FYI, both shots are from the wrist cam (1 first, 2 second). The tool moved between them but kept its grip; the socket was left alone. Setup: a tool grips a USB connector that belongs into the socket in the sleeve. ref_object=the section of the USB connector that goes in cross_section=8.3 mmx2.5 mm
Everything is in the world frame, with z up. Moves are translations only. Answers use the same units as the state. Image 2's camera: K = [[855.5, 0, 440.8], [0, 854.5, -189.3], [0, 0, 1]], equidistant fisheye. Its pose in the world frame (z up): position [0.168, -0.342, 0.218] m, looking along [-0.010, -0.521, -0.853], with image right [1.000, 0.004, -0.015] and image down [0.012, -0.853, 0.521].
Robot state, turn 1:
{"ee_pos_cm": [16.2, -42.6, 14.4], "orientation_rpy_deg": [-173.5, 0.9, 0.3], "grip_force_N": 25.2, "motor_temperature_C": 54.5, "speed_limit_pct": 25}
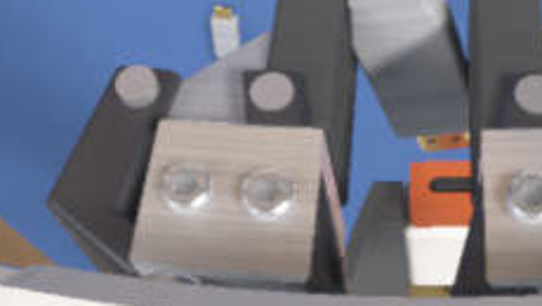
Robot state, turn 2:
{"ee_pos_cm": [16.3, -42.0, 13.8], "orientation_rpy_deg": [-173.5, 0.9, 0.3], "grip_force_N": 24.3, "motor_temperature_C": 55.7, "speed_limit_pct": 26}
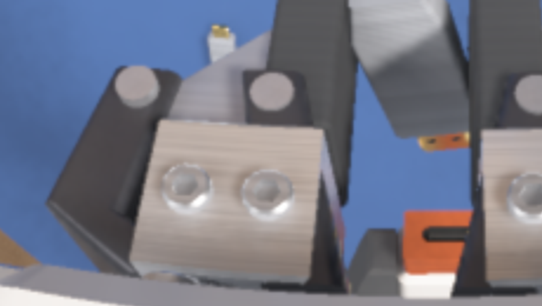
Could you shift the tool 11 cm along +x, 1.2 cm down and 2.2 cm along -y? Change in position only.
[11.0, -2.2, -1.2]

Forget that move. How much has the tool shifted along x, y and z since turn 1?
[0.1, 0.6, -0.6]

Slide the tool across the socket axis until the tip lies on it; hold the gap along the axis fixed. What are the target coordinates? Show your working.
Now at [16.3, -42.0, 13.8]
Move by [0.0, 0.0, 0.4]
x: 16.3 + 0.0 = 16.3
y: -42.0 + 0.0 = -42.0
z: 13.8 + 0.4 = 14.2
Answer: [16.3, -42.0, 14.2]

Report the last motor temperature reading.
55.7 C
